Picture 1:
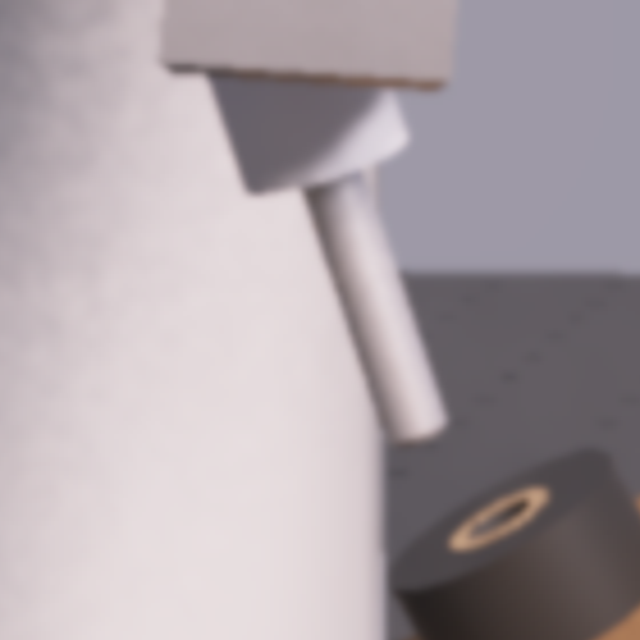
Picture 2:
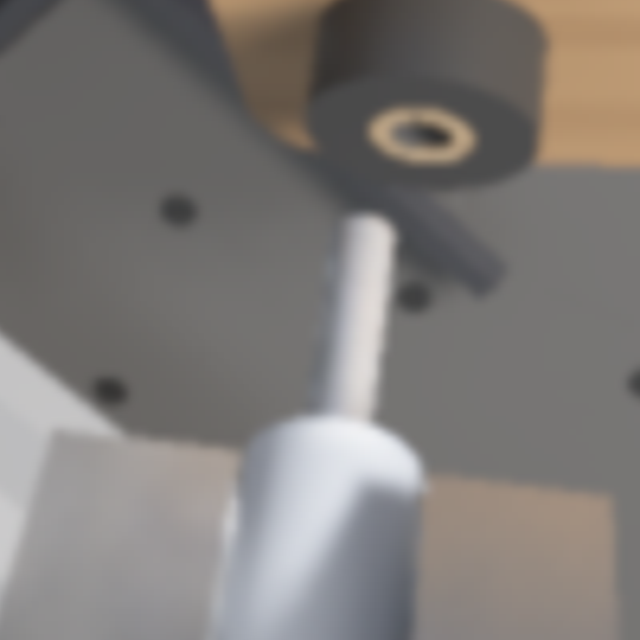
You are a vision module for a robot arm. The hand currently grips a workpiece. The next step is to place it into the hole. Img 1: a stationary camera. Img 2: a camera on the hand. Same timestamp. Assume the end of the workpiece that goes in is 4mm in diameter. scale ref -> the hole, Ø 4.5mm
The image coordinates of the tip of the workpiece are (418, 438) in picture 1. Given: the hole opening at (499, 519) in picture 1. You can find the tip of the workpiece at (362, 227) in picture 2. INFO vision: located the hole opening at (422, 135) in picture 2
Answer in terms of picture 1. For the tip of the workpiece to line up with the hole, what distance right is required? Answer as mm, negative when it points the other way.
+1.9

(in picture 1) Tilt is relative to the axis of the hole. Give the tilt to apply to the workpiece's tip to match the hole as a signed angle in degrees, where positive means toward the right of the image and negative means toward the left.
+11°

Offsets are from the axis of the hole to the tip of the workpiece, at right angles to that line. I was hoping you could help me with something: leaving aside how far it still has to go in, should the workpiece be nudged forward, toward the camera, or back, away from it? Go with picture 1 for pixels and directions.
forward
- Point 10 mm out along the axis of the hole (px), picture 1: (419, 379)
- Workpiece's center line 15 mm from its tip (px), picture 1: (341, 210)
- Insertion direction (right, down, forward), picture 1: [0.49, 0.86, 0.15]
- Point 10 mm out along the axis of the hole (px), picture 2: (406, 273)
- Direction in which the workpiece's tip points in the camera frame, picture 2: [0.08, -0.74, 0.67]
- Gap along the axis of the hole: 6.1 mm
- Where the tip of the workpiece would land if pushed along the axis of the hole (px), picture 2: (373, 144)
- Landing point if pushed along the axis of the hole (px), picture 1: (466, 522)
